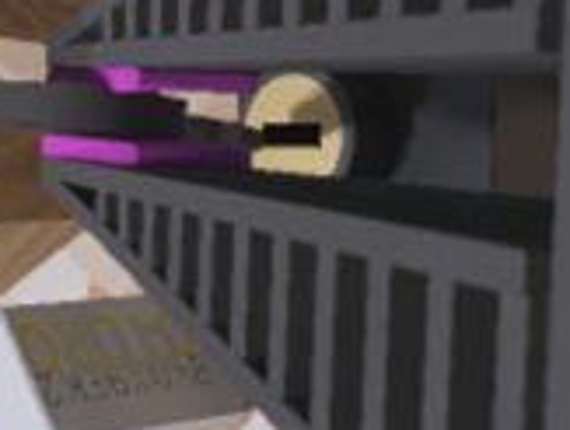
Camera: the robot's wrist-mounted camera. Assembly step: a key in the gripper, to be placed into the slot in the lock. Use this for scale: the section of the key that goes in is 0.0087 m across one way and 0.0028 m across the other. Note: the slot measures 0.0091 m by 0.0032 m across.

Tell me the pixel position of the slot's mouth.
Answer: (291, 135)
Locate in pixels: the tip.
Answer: (253, 140)
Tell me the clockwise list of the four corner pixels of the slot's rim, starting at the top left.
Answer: (262, 121), (322, 122), (322, 149), (262, 147)
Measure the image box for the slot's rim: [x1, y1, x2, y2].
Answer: [262, 121, 322, 149]
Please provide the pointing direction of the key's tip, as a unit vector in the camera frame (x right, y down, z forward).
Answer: [0.59, 0.06, 0.81]
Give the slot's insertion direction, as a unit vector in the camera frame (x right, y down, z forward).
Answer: [0.76, -0.01, 0.65]
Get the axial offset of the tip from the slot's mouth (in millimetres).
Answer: 8
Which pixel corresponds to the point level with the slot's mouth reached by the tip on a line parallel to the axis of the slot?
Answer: (295, 140)
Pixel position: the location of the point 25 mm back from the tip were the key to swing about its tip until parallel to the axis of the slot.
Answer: (104, 139)
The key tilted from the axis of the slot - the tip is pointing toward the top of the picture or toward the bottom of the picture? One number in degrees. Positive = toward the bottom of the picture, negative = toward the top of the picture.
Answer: 4
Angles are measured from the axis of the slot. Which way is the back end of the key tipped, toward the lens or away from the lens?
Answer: Toward the lens
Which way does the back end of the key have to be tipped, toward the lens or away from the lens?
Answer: Away from the lens
